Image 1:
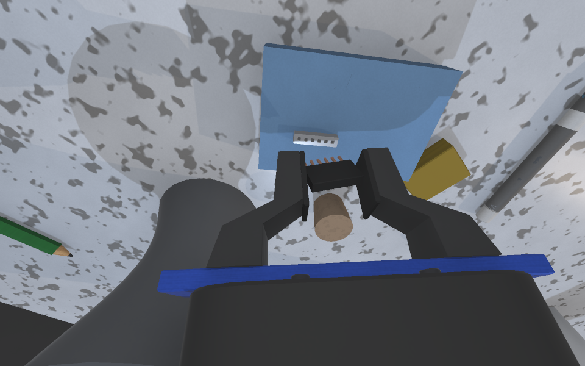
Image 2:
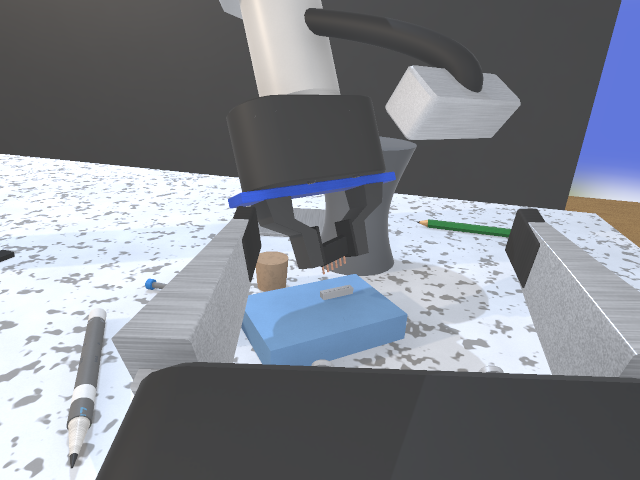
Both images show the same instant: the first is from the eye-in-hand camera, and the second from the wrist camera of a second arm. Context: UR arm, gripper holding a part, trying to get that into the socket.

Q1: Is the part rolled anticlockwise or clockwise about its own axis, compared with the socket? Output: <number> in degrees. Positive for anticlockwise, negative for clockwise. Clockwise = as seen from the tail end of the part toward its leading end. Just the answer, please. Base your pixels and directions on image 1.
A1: 8
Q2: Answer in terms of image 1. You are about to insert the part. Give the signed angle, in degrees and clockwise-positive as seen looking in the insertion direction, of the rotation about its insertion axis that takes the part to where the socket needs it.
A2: +8°
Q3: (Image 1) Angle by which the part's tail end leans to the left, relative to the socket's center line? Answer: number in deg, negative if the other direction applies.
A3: -11
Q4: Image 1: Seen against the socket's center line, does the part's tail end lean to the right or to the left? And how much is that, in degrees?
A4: right, 11°
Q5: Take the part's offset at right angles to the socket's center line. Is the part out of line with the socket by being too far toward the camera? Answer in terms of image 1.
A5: No
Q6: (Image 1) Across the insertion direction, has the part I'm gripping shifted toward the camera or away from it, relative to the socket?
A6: It has shifted away from the camera.
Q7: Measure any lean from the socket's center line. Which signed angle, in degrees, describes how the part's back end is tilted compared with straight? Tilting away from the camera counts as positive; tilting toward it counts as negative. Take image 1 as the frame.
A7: +4°
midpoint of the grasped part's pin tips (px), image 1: [321, 159]
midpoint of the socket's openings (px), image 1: [315, 140]
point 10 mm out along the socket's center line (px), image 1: [318, 149]
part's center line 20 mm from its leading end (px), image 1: [338, 183]
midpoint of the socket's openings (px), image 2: [336, 289]
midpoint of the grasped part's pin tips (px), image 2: [334, 268]
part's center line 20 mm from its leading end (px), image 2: [330, 242]
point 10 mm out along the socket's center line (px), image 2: [337, 276]
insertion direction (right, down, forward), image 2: [-0.04, 0.93, 0.37]
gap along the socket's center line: 14 mm
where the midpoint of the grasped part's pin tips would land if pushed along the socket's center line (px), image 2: [333, 288]
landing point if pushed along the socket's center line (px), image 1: [317, 145]
